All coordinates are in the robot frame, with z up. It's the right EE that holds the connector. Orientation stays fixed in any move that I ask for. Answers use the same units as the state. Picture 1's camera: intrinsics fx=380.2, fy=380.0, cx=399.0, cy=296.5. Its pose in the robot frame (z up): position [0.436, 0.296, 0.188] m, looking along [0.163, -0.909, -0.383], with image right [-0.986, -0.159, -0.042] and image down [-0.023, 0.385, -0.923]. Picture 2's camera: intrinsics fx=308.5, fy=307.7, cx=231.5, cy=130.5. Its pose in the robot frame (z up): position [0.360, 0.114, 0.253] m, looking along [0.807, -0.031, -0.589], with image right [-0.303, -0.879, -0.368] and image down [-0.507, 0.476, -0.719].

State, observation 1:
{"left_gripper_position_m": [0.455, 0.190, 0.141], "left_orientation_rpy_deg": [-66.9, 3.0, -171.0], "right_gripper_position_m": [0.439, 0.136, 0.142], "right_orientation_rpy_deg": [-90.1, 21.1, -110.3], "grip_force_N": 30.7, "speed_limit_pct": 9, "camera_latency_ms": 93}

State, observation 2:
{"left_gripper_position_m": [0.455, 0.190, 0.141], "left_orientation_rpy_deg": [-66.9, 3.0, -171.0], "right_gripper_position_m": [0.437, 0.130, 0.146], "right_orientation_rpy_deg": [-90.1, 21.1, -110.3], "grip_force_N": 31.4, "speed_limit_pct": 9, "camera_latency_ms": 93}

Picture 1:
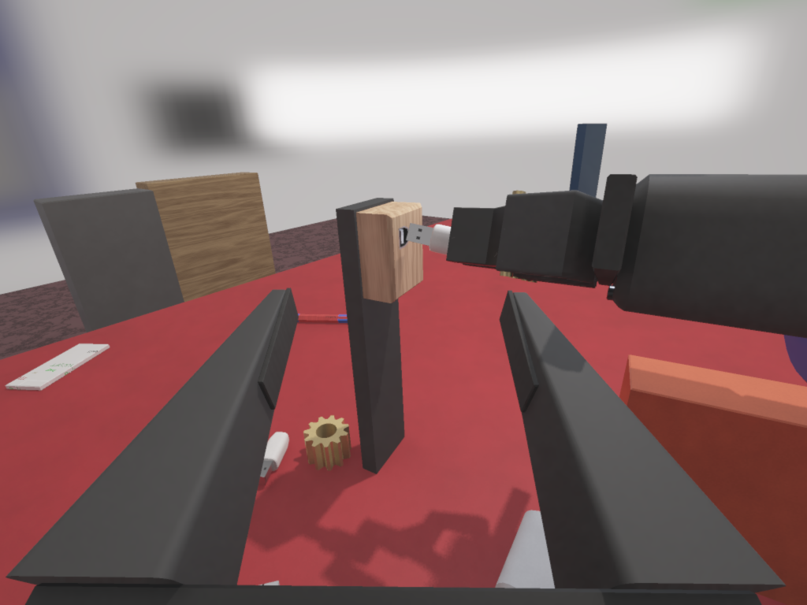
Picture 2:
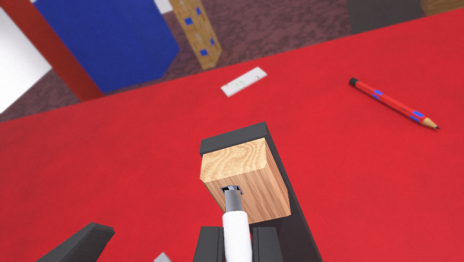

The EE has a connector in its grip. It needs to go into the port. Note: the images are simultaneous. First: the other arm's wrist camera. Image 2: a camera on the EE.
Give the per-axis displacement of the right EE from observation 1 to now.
[-0.002, -0.006, 0.004]

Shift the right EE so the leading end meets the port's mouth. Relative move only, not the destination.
[0.003, 0.000, -0.002]
